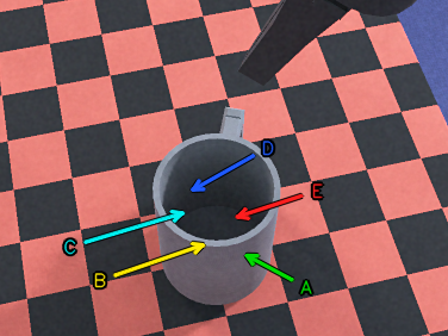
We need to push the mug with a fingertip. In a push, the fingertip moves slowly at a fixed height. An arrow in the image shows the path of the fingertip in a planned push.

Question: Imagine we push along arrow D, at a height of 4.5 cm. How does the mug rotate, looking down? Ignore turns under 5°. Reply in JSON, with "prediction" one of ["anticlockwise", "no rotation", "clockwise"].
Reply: {"prediction": "anticlockwise"}
